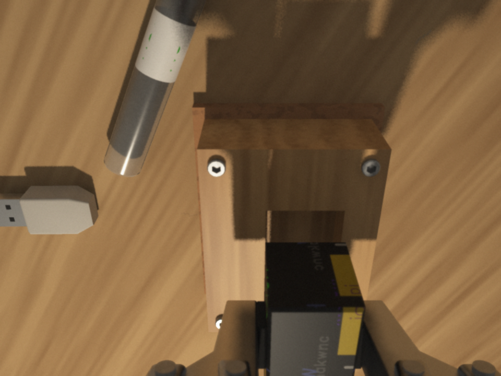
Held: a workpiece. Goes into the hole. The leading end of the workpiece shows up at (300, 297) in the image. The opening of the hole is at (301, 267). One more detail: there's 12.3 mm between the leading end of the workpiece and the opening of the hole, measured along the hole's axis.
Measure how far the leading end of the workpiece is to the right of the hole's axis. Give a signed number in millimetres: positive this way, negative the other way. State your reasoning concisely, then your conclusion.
Leading end at (300, 297), hole at (301, 267)
Gap along the axis ≈ 12.3 mm
Pushed straight in, it lands at (297, 272)
Its miss has a component of 4.6 px left
Scale that way ≈ 2.99 px/mm
Offset = 4.6 / 2.99 = 1.5 mm
Final answer: -1.5
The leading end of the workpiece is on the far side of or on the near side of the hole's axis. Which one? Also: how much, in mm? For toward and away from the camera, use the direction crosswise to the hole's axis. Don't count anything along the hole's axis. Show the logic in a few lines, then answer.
Leading end at (300, 297), hole at (301, 267)
Gap along the axis ≈ 12.3 mm
Pushed straight in, it lands at (297, 272)
Its miss has a component of 3.7 px to the far side
Scale that way ≈ 2.32 px/mm
Offset = 3.7 / 2.32 = 1.6 mm
Final answer: far side, 1.6 mm
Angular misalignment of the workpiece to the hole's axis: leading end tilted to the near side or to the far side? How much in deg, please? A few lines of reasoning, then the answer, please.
If it were straight, the workpiece would be seen about 43° from end-on
It's seen about 43° from end-on
Its back end leans 43 - 43 = 0°
Final answer: 0 degrees
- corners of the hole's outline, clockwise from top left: (265, 210), (345, 210), (332, 317), (263, 317)
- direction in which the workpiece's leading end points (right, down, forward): [0.00, -0.49, 0.87]
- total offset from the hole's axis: 2.2 mm
